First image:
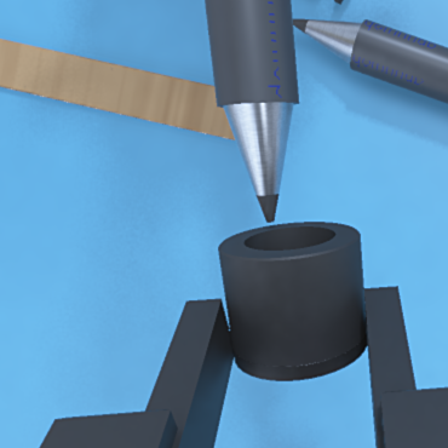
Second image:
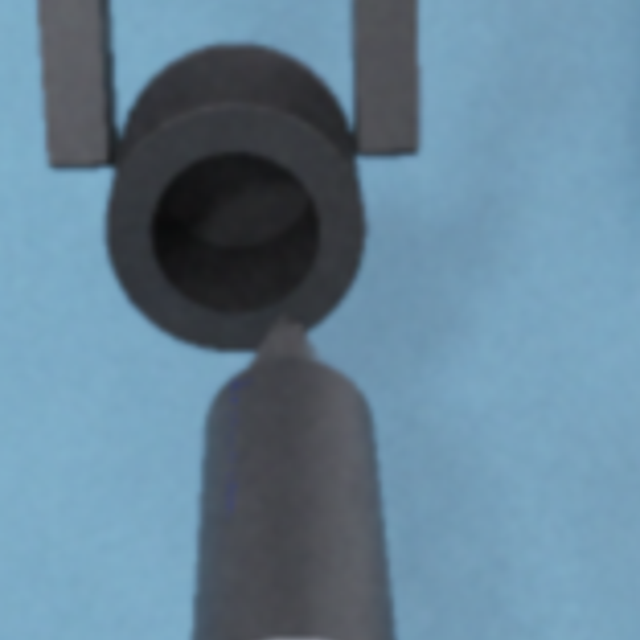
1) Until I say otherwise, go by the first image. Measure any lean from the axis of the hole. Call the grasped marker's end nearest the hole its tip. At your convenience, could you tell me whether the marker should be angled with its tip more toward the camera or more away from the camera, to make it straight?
Away
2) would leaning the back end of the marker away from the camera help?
no
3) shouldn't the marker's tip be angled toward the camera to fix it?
no
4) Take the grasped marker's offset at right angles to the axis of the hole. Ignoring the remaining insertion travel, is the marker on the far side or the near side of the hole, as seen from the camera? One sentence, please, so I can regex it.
It is on the far side.
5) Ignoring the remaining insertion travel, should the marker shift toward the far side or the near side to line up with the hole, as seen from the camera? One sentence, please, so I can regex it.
It should shift toward the near side.
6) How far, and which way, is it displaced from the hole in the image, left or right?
4.1 mm left
